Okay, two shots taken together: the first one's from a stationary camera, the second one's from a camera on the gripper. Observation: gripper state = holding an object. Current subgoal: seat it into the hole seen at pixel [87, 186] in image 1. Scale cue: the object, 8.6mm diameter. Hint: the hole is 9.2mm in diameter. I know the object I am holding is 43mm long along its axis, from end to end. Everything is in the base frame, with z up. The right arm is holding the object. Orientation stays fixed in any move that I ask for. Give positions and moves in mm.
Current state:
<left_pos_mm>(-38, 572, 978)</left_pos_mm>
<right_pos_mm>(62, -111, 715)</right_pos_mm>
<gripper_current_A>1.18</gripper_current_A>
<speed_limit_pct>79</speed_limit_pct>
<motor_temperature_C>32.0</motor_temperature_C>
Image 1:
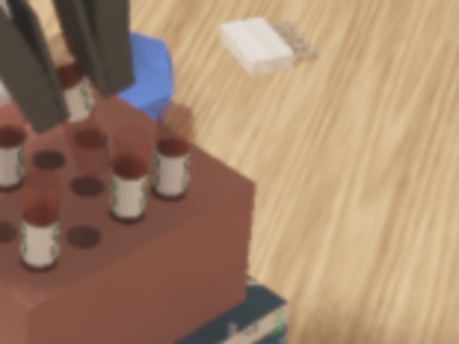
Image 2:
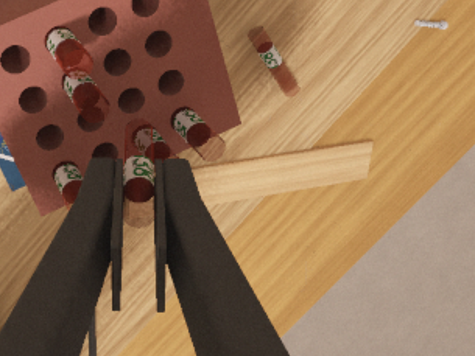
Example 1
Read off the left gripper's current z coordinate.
978

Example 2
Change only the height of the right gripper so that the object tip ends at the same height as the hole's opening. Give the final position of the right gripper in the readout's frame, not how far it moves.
(62, -111, 705)

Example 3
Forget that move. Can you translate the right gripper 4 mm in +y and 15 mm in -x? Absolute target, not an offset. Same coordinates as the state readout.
(47, -107, 715)
